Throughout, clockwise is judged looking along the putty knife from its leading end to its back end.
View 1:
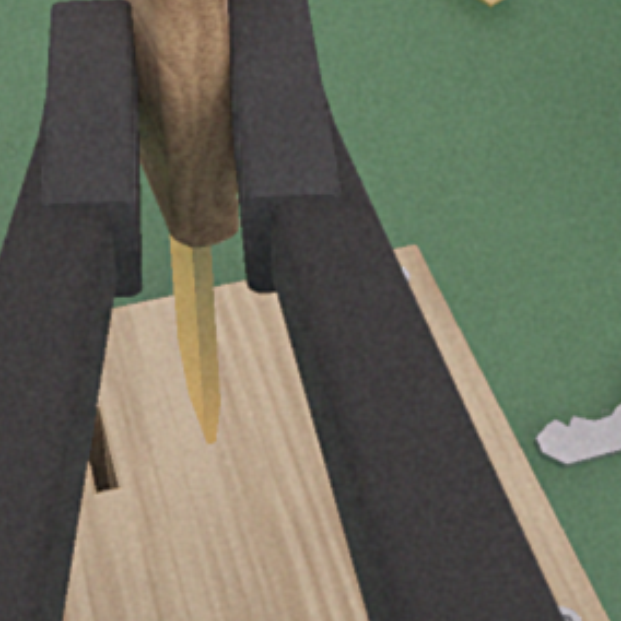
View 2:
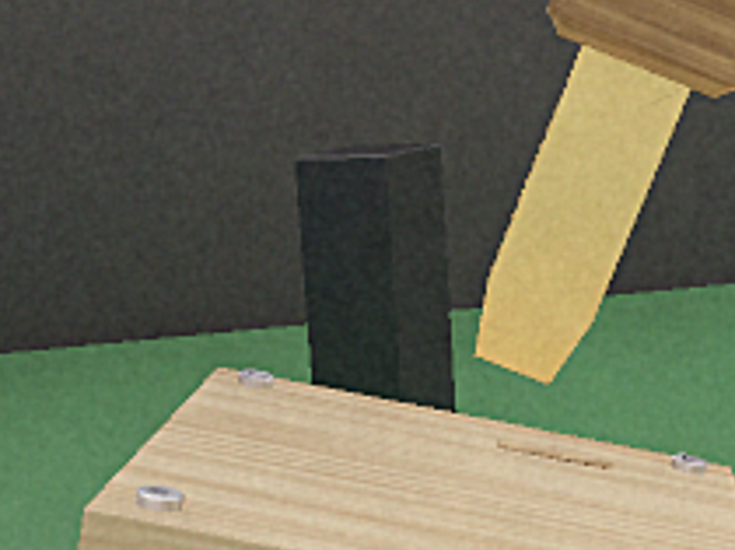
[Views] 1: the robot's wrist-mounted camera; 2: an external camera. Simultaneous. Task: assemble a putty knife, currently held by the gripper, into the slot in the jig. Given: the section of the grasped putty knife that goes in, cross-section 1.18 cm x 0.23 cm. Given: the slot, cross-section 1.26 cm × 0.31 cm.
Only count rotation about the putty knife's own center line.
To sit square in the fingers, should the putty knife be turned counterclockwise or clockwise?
counterclockwise

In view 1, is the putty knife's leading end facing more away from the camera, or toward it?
away
